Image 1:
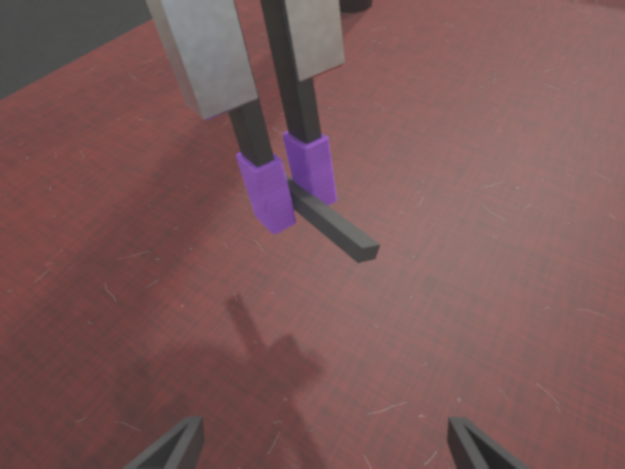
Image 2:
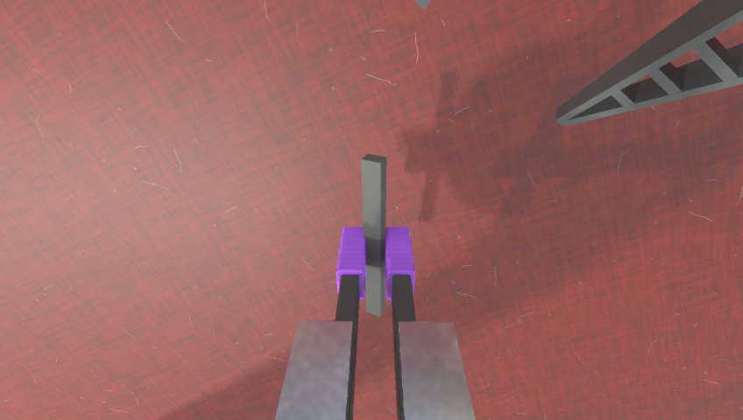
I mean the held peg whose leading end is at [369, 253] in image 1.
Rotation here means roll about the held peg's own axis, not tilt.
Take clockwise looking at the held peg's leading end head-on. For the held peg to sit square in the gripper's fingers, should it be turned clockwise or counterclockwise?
counterclockwise

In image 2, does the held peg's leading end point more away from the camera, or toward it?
toward
